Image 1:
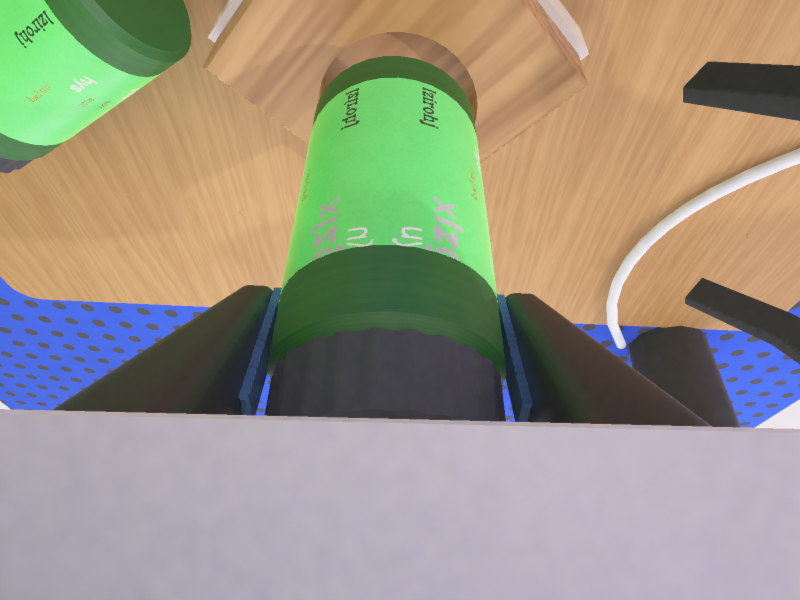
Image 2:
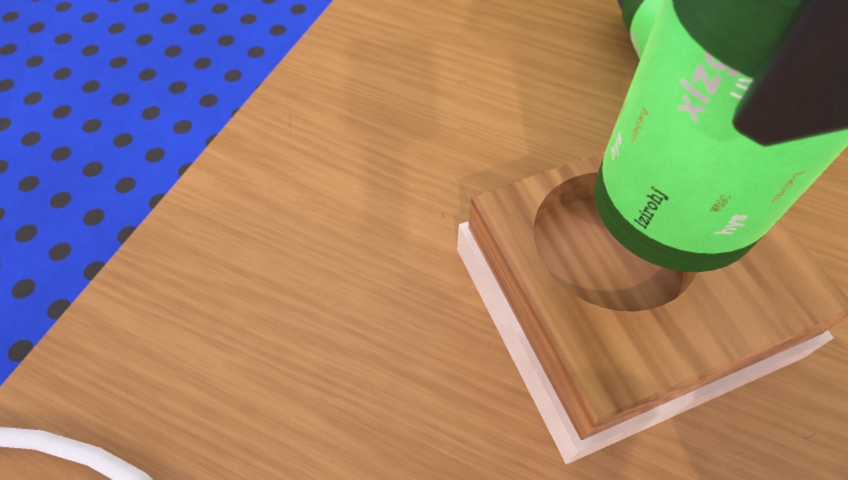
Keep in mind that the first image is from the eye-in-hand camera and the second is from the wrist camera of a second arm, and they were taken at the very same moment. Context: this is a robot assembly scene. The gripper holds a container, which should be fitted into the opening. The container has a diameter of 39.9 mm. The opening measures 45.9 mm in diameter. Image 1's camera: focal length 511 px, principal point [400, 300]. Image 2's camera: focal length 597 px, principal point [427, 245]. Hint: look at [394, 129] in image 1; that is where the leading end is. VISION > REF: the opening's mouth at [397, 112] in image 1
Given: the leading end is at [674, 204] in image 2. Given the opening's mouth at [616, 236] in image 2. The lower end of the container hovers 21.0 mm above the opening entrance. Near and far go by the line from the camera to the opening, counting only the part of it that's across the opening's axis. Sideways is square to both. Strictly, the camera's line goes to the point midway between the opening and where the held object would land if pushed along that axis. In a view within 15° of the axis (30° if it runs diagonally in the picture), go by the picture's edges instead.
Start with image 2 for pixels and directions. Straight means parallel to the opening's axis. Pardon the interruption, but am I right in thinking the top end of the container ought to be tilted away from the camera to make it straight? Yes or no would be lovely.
Yes

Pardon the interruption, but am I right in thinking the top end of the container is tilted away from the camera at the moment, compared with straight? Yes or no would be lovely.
No
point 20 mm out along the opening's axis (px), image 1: [394, 155]
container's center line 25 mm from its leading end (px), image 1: [392, 196]
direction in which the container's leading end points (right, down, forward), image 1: [0.01, -0.80, 0.60]
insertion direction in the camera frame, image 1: [0.04, -0.80, 0.60]
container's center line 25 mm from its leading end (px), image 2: [714, 137]
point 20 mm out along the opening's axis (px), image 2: [637, 194]
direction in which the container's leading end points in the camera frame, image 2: [0.02, 0.50, 0.87]
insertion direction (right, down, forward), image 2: [0.00, 0.52, 0.85]
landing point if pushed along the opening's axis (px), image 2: [647, 248]
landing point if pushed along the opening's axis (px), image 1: [398, 83]
